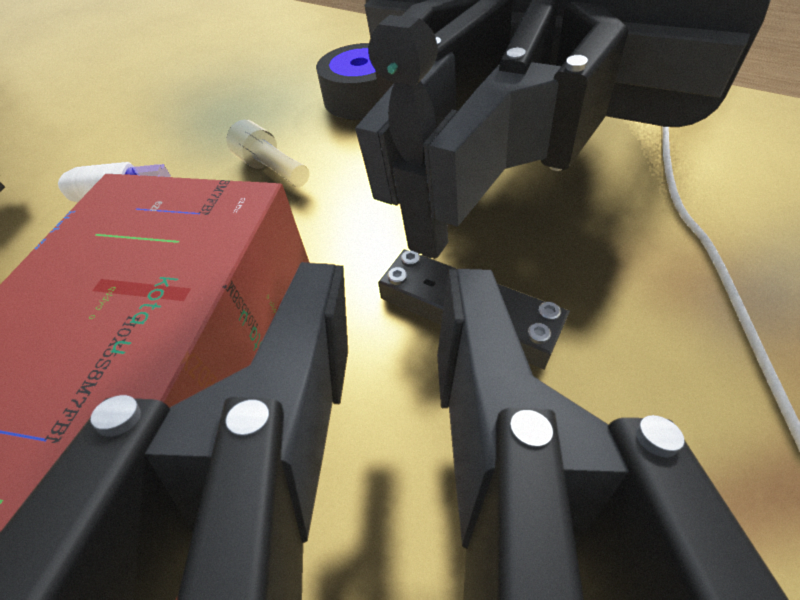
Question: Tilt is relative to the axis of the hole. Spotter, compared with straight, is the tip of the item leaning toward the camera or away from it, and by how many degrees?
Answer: Away from the camera, 2°

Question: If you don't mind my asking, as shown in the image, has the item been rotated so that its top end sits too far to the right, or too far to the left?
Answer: Its top end sits 4° too far to the left.

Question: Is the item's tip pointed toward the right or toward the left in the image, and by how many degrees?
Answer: Toward the right, 4°

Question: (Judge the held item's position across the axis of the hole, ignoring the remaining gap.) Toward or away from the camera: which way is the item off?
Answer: Away from the camera
